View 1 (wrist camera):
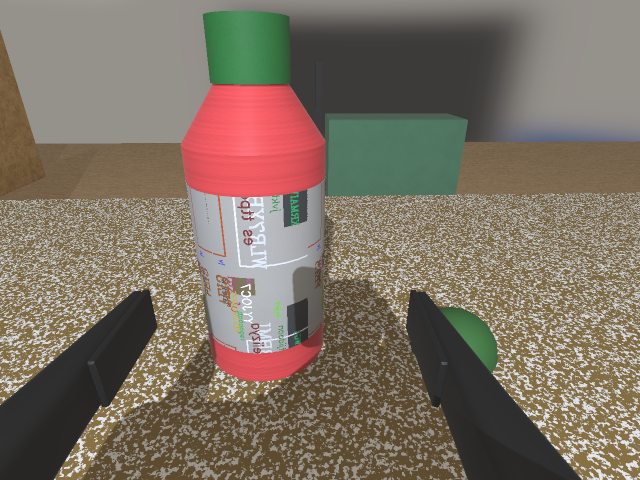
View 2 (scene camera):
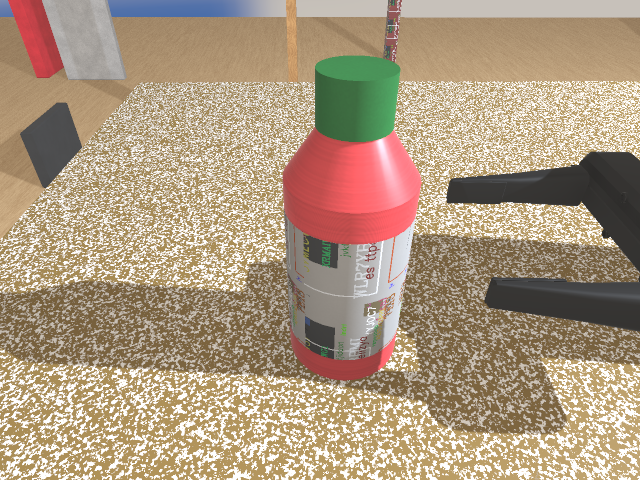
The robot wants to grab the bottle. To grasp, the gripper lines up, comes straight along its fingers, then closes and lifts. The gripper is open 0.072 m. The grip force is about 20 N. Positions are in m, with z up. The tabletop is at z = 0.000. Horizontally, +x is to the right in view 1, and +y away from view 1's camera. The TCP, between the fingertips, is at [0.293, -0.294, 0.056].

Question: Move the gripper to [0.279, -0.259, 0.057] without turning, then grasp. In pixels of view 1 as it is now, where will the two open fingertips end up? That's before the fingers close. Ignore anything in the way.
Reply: [152, 249] and [348, 250]

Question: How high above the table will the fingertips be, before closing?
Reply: 0.057 m

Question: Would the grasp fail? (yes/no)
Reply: yes
